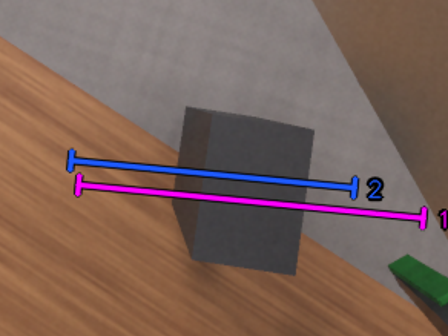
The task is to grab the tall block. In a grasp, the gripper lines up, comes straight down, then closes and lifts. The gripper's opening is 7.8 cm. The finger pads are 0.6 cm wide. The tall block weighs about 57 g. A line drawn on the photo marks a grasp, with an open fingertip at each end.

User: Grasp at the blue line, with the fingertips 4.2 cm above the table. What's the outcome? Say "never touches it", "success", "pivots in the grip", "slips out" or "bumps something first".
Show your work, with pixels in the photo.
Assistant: Open fingertips: [71, 160] and [354, 187]
Way in: clear.
The fingers overlap it by 4.5 cm from their tips.
Width at the pads: 2.2 cm
Once gripped, the pads press on it head-on.
Weight: about 57 g
Center of mass: [229, 173], 0.1 cm horizontally from the middle of where it's gripped
The pads can hold that.
Answer: success
